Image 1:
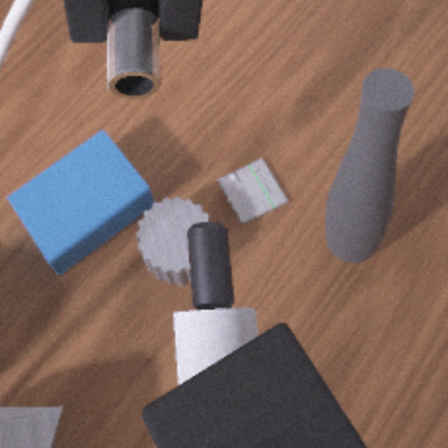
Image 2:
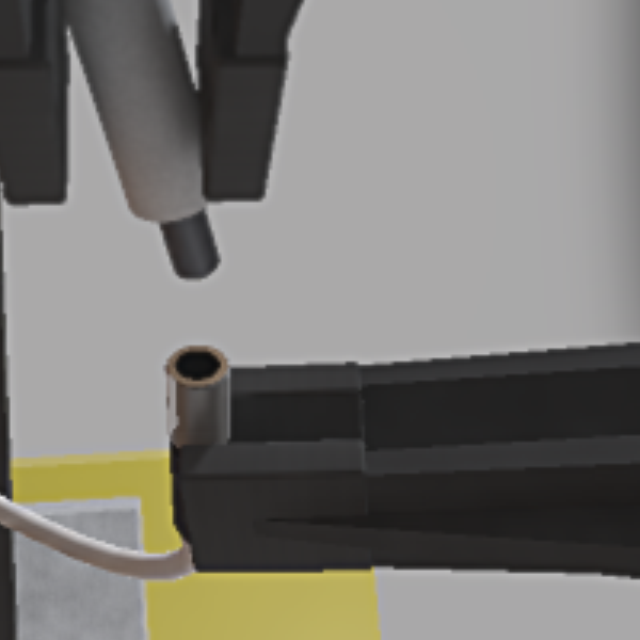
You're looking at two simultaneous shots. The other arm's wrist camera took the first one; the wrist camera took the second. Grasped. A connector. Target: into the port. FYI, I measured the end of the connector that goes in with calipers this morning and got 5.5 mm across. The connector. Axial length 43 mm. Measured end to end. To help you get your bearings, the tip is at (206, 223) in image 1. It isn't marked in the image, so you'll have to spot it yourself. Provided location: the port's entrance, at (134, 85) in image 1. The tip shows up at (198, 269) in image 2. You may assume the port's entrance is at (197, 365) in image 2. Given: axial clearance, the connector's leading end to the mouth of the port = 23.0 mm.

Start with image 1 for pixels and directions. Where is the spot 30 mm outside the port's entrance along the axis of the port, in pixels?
(136, 280)
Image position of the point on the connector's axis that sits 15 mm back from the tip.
(217, 345)
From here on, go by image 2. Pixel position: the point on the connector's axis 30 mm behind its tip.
(128, 41)
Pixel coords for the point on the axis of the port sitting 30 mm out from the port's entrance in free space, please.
(191, 172)
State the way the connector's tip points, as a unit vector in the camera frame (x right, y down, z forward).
[0.25, 0.80, 0.54]
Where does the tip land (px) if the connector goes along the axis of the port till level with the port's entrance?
(202, 417)
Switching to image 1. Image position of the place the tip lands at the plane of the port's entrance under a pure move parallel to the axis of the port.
(196, 80)
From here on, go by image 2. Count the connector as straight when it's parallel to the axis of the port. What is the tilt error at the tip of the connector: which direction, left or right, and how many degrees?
Right, 12.4°
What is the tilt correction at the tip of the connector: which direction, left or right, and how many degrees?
Left, 12.4°
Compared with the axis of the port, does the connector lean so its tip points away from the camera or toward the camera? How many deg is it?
away, 1.0 deg
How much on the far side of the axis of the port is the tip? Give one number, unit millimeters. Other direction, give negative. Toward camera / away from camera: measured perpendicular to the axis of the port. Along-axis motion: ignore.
-9.7
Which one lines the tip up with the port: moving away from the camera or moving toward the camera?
away
